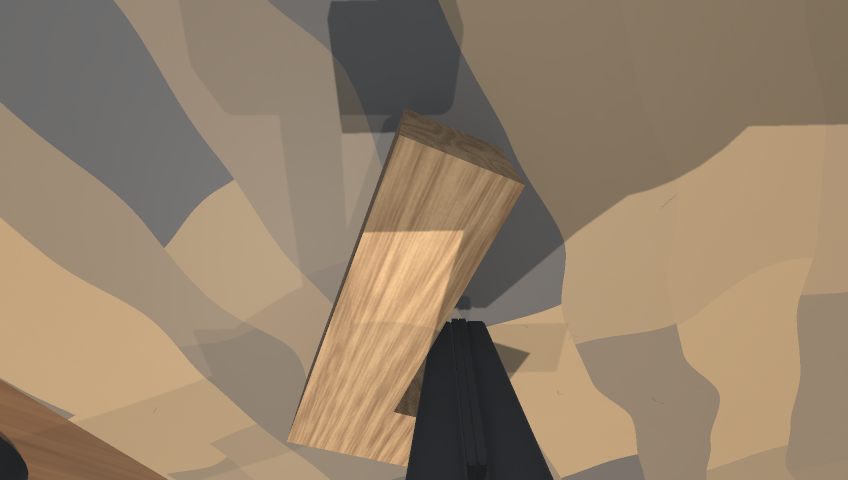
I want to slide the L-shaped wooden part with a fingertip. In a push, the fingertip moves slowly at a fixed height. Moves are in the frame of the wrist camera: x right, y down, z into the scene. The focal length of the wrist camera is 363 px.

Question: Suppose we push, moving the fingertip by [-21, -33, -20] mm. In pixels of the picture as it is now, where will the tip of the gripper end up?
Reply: [382, 227]

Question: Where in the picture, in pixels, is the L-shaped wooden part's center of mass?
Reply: [403, 345]

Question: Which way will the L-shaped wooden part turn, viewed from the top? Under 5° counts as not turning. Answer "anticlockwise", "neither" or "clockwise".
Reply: anticlockwise
